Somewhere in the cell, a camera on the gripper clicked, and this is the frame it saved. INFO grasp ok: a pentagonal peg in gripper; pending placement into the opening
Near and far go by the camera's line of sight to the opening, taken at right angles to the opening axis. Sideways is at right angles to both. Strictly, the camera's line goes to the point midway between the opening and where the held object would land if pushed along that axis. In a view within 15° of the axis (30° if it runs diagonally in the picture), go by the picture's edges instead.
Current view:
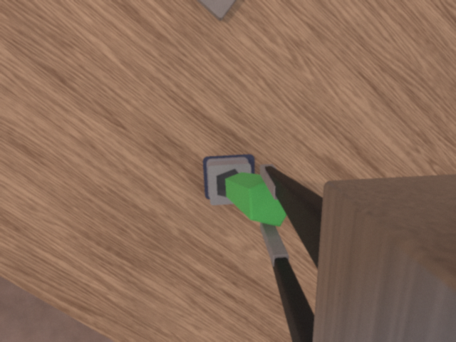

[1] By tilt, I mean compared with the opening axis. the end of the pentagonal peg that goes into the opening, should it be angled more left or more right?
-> right
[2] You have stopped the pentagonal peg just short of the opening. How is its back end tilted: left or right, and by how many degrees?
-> Right, 7°
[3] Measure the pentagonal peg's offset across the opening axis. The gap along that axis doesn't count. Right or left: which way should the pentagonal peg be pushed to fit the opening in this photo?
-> It should be pushed to the left.
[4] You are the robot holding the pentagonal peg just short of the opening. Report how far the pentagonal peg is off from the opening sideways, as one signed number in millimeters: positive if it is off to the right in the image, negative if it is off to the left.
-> +6.6 mm
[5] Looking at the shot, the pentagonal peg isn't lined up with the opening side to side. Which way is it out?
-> Right
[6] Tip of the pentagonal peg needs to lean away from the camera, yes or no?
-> No
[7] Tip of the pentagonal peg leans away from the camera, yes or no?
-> Yes
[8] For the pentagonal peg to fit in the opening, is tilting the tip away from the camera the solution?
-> No
